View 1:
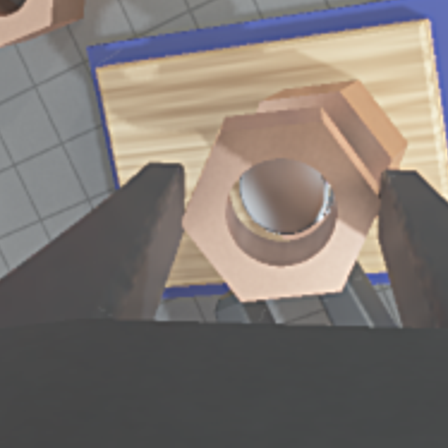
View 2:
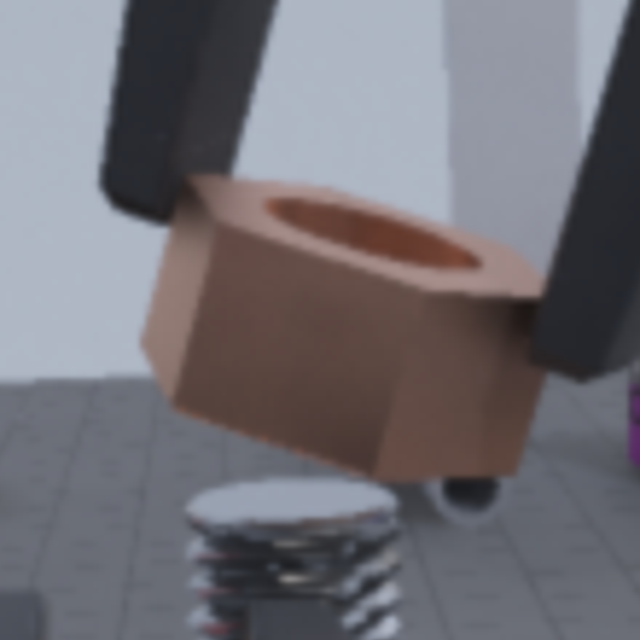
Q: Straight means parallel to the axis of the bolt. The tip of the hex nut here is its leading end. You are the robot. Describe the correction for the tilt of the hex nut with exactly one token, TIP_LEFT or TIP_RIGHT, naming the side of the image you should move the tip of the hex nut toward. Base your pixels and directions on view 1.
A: TIP_RIGHT
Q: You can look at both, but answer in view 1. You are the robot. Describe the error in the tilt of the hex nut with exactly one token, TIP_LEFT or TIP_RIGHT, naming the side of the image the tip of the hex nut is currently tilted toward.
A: TIP_LEFT
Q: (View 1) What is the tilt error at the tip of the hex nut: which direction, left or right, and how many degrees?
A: Left, 17.9°
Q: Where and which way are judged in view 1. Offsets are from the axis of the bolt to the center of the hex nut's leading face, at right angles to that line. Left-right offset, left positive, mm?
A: -2 mm
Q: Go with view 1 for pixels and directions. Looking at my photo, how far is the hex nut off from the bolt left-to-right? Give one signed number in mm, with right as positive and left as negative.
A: +2 mm
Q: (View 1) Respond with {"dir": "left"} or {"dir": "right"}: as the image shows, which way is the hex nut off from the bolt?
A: {"dir": "right"}
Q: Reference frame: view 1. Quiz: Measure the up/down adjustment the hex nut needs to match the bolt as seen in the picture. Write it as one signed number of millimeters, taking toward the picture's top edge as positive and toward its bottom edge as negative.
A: -2 mm
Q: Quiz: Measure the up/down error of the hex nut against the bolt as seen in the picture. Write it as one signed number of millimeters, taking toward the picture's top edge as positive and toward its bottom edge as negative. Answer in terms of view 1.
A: +2 mm
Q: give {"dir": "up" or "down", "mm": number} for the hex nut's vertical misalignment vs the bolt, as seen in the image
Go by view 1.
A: {"dir": "up", "mm": 2}
